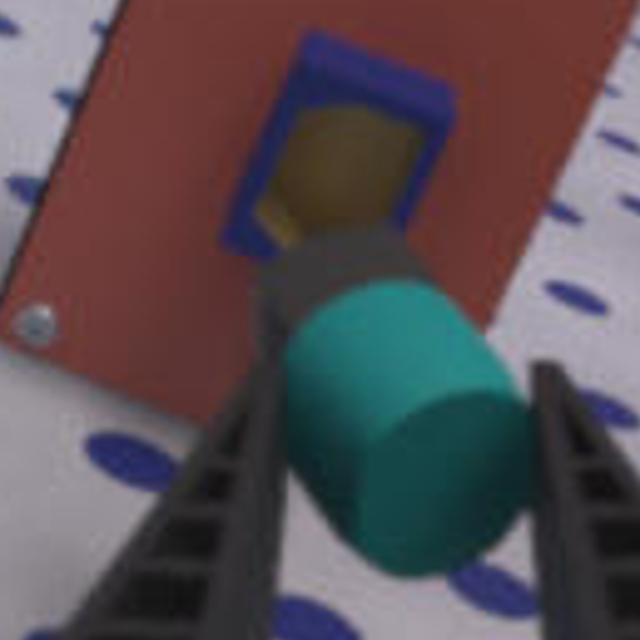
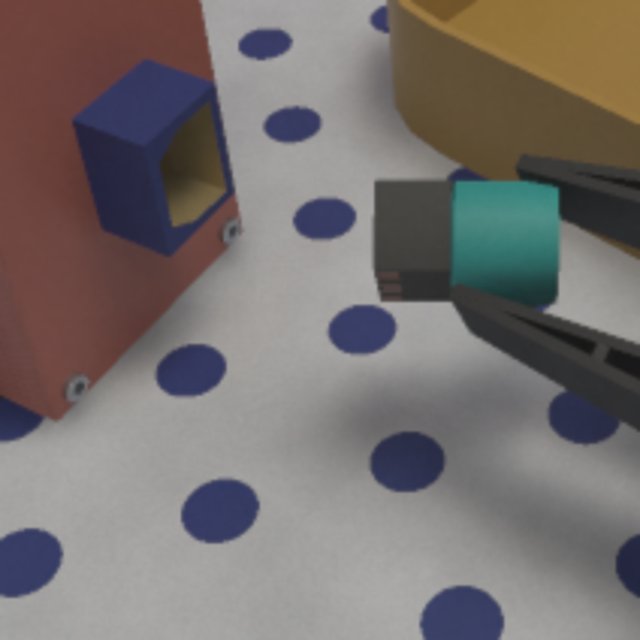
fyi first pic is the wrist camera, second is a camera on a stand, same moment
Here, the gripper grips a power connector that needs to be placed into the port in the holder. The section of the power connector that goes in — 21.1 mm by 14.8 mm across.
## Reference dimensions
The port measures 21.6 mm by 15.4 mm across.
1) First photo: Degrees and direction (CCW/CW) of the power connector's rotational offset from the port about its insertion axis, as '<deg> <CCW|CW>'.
23.0 CCW
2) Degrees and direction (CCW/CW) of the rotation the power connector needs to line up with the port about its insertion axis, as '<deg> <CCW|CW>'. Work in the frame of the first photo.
23.0 CW
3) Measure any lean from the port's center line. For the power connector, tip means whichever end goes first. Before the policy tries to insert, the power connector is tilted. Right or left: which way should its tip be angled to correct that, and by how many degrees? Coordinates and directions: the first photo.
Right, 26.9 degrees
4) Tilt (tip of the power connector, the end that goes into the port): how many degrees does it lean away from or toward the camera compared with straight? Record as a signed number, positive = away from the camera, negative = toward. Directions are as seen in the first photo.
-8.9°
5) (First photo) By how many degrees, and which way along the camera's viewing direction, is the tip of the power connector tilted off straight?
8.9° toward the camera
